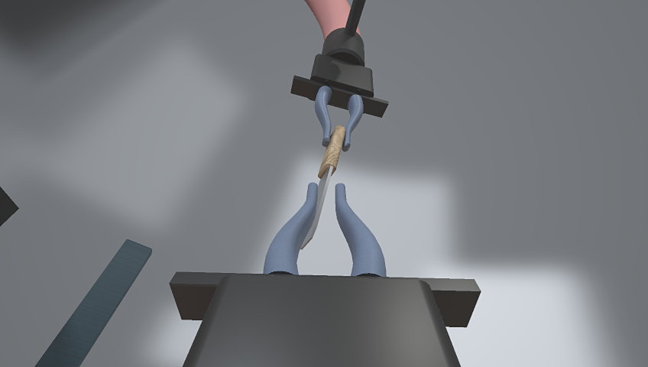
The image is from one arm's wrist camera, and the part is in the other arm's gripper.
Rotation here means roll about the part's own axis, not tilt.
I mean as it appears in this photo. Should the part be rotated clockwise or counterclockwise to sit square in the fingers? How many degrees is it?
Counterclockwise, 10.9 deg

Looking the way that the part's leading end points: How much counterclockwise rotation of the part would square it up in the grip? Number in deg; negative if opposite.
-10.9

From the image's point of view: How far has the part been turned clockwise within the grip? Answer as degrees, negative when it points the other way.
10.9

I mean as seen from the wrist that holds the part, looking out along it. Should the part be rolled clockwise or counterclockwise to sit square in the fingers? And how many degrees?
Clockwise, 10.9 deg
